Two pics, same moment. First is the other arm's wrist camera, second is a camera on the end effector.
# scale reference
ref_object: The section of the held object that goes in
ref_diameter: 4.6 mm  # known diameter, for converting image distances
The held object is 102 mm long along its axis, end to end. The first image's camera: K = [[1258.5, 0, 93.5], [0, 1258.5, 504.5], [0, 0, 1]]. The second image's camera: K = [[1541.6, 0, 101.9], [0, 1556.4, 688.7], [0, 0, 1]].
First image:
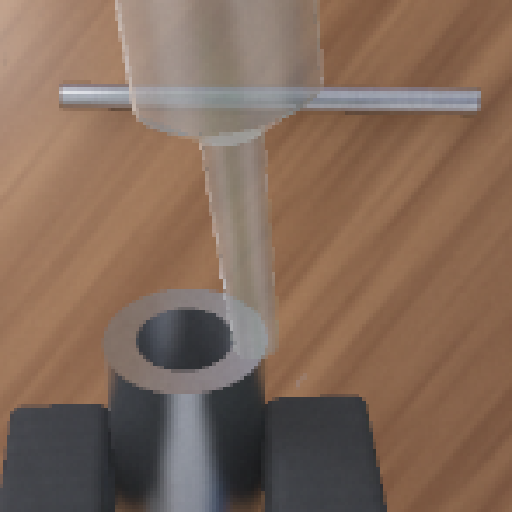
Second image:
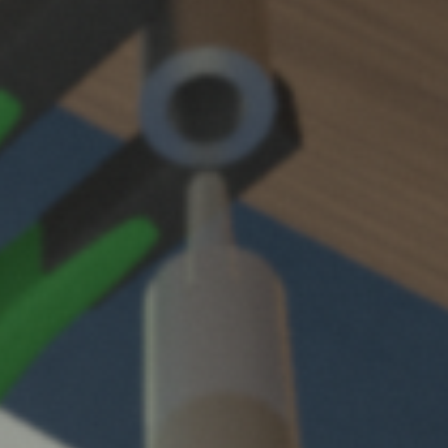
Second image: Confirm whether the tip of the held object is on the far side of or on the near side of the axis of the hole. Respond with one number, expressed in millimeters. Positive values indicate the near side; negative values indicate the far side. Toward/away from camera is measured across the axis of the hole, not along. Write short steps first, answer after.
The second image: tip at [208, 187], hole at [206, 109]
The first image: tip at [256, 345], hole at [184, 338]
Let g be the gap along the axis, d the offset away from the second image's camera, and s the offset to the right in the second image
s ≈ -0.1 mm
In the second image it looks 7.7 mm out along the axis: 0.59 g + 0.81 d = 7.7
In the first image it looks -0.7 mm out along the axis: 0.77 g - 0.39 d + 0.51 s = -0.7
Solving: g = 2.9 mm, d = 7.4 mm
=> -7.4
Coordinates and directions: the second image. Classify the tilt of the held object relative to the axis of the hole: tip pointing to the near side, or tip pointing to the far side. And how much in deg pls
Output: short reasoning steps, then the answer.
If it were straight, the held object would be seen about 38° from end-on
It's seen about 30° from end-on
Its back end leans 38 - 30 = 8° to the near side, so its tip points to the far side
=> 8° to the far side
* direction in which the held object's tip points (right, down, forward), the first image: [0.18, 0.74, 0.65]
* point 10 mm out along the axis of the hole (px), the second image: [209, 173]
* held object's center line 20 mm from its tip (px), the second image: [214, 297]
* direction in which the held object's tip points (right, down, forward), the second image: [0.02, -0.74, 0.67]
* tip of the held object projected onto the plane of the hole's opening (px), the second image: [207, 169]
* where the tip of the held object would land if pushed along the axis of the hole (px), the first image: [255, 372]
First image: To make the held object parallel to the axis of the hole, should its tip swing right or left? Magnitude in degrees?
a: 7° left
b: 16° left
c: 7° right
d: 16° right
a
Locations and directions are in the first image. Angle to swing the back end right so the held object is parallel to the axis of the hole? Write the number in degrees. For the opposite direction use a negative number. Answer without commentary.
7
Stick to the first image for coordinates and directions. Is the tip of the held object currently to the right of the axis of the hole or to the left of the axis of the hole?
right
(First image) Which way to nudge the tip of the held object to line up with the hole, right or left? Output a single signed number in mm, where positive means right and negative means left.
-5.9
